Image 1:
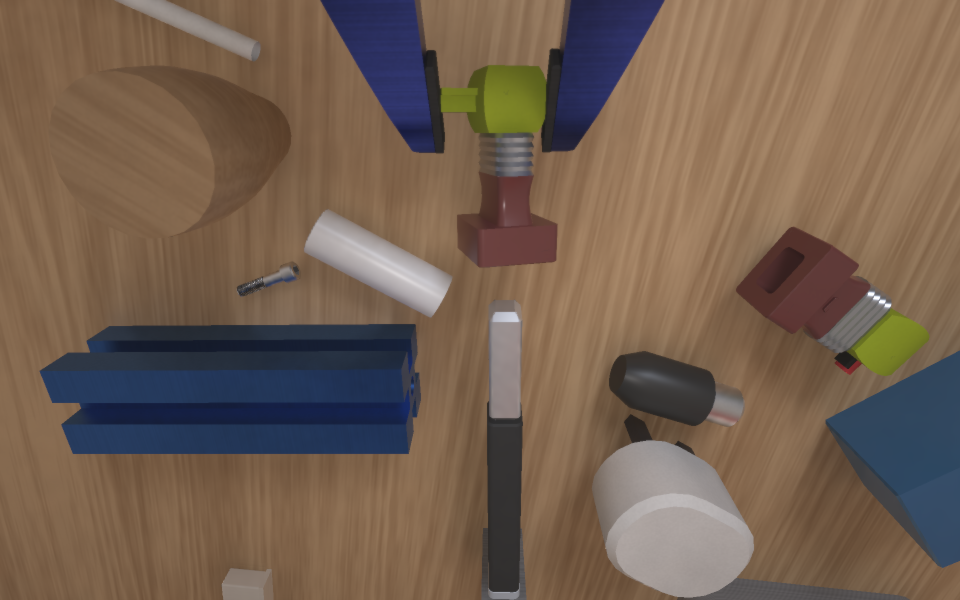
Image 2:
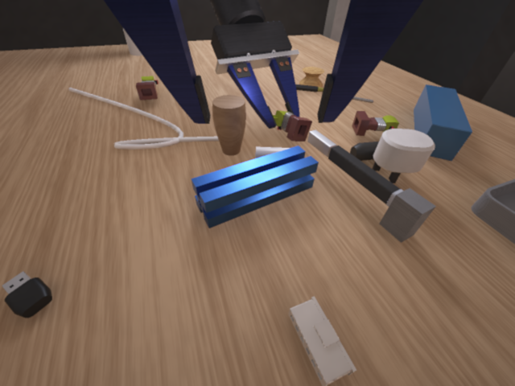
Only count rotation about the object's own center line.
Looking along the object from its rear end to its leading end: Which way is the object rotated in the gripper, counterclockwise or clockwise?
counterclockwise
